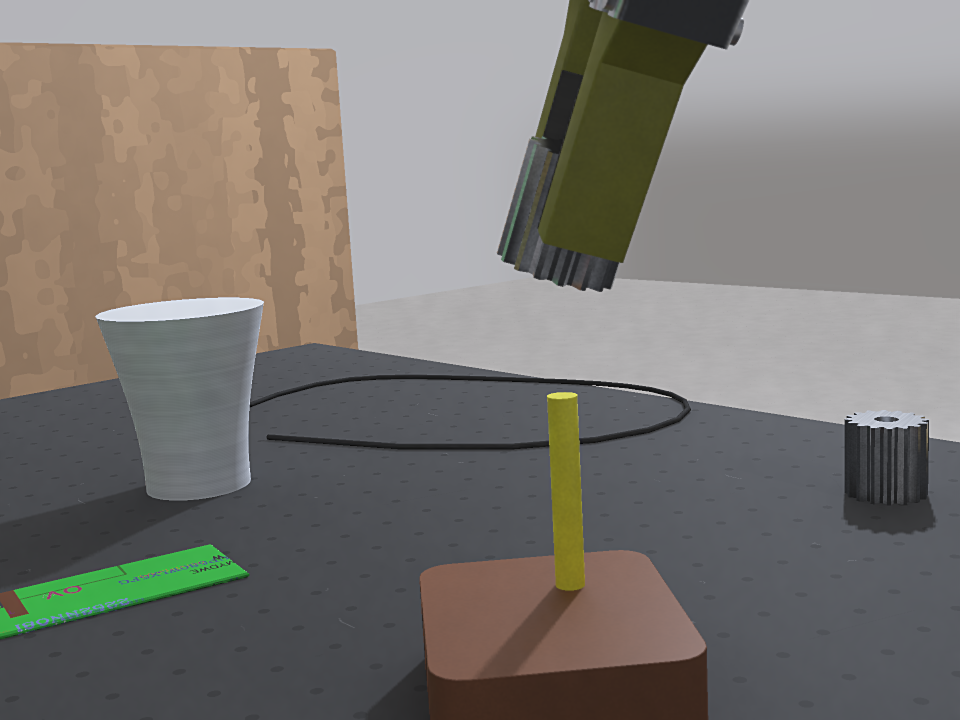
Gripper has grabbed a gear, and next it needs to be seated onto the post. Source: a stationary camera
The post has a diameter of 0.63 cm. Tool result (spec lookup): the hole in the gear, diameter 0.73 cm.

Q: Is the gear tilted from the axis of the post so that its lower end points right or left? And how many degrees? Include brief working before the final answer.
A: Lower end at (555,268)
10 mm back along its center line: (569,222)
If it were straight, that would be at (552,219)
The difference has a component of 16.1 px right
At about 4.96 px/mm, that's 16.1 / 4.96 = 3.2 mm
Its upper end leans asin(3.2 / 10) = 19° that way, so its lower end points left
=> Left, 19°
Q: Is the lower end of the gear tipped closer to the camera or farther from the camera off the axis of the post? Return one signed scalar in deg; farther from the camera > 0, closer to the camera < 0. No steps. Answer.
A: 9
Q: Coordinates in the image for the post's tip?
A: (562,395)
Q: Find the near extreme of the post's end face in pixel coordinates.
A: (562,398)
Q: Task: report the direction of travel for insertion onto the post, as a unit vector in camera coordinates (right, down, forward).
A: [0.06, 0.98, 0.18]
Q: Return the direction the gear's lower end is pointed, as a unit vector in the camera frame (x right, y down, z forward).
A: [-0.26, 0.90, 0.34]
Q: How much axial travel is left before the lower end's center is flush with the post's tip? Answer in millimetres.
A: 26.5 mm
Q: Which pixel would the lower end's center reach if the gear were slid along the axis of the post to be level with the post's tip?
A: (560,395)
